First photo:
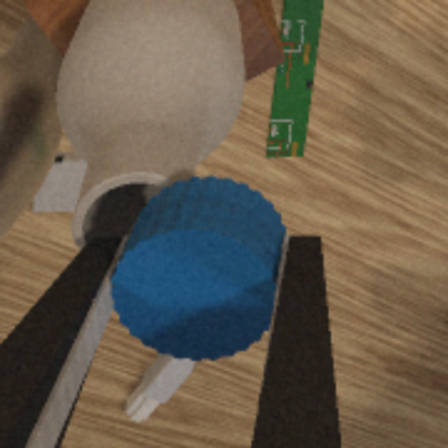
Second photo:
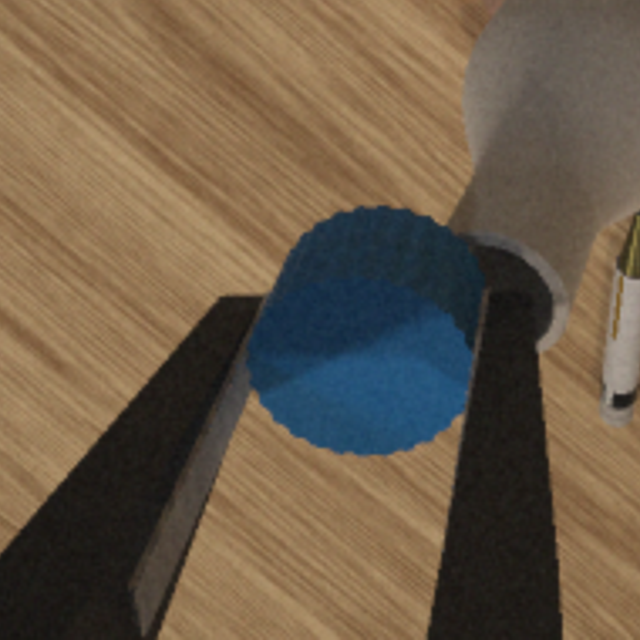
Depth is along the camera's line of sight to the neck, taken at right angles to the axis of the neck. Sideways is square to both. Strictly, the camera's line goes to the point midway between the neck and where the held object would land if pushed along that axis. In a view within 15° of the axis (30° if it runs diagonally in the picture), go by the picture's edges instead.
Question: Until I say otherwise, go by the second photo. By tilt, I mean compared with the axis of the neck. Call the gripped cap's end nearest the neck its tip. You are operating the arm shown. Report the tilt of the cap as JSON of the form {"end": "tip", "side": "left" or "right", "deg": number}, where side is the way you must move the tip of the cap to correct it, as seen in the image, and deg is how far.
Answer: {"end": "tip", "side": "right", "deg": 12}
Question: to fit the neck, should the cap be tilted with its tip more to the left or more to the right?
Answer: right
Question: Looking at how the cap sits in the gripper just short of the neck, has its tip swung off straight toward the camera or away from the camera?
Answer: Its tip has swung 7° away from the camera.
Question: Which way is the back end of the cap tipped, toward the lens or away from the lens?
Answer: Toward the lens
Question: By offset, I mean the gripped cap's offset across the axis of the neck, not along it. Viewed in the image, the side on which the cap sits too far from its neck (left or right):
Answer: Left
